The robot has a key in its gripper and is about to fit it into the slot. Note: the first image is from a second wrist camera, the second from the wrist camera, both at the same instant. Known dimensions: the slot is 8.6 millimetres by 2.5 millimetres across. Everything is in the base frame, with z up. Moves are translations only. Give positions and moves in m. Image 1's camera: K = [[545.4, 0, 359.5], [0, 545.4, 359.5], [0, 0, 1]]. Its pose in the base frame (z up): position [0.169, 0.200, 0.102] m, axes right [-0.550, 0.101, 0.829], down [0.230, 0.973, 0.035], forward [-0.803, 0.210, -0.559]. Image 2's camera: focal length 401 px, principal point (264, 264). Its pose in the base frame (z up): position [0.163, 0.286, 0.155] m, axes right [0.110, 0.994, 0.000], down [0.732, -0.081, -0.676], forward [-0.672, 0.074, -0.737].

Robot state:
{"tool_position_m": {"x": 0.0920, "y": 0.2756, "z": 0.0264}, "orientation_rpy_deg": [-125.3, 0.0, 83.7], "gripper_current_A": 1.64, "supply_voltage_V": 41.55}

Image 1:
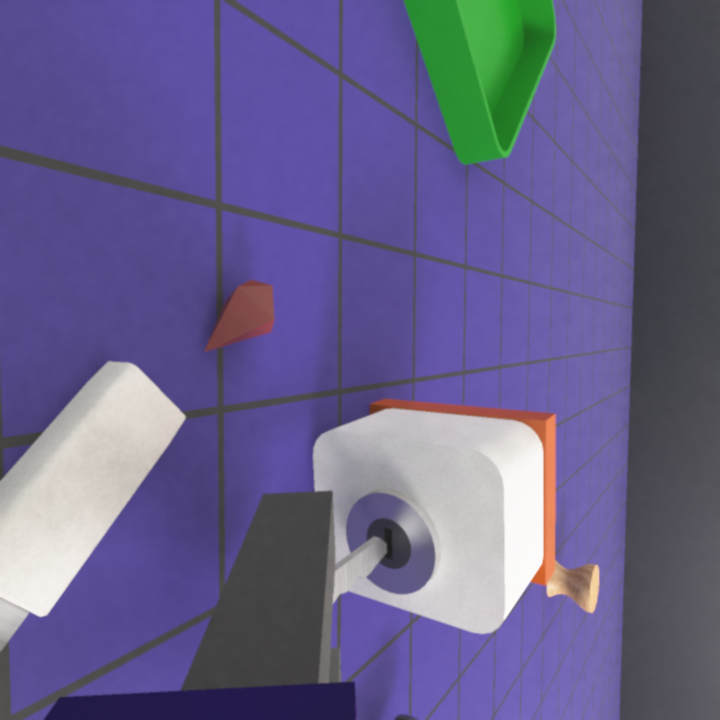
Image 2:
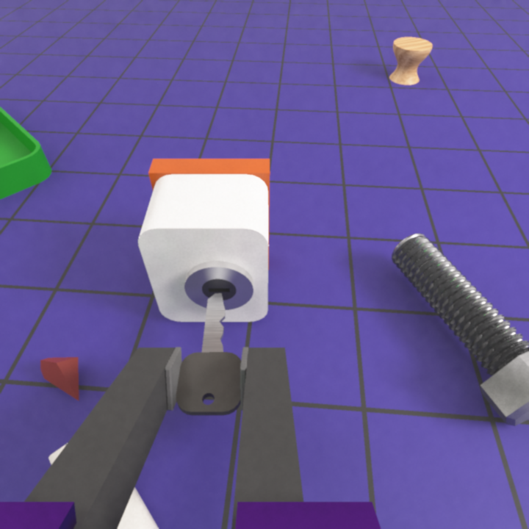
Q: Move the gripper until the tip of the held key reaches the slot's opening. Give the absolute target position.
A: {"x": 0.0896, "y": 0.2759, "z": 0.0264}

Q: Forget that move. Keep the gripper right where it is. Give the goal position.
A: {"x": 0.0920, "y": 0.2756, "z": 0.0264}
